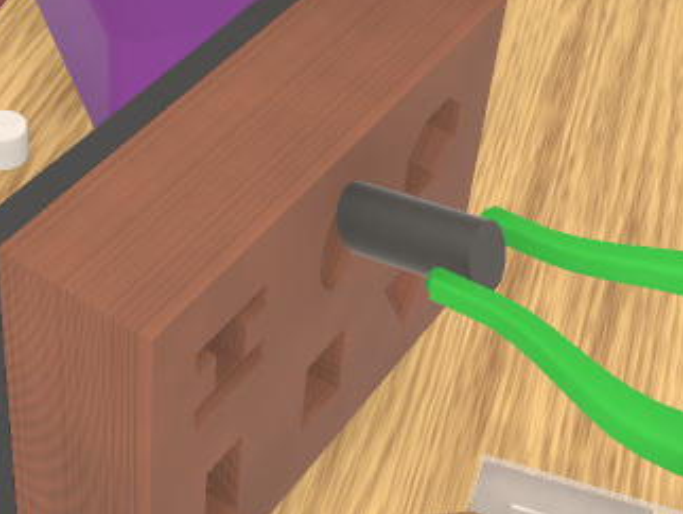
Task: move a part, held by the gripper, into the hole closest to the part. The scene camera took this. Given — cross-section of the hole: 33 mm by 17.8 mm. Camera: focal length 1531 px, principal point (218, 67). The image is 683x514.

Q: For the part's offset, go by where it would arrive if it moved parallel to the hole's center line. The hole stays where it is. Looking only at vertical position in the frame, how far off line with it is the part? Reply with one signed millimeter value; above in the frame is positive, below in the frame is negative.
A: +8.6 mm

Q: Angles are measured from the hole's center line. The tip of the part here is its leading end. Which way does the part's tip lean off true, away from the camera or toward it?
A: Away

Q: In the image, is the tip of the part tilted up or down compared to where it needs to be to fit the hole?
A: down

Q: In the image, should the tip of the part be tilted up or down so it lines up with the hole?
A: up

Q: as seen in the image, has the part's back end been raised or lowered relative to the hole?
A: it's been raised.

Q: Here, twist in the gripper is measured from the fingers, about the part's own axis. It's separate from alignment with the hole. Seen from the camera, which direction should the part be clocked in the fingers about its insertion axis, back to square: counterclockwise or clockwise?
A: clockwise

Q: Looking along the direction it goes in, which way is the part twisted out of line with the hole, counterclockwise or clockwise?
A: It's twisted 32.0° counterclockwise out of line.

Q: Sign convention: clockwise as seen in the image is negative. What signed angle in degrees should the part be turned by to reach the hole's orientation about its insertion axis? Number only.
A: -32.0
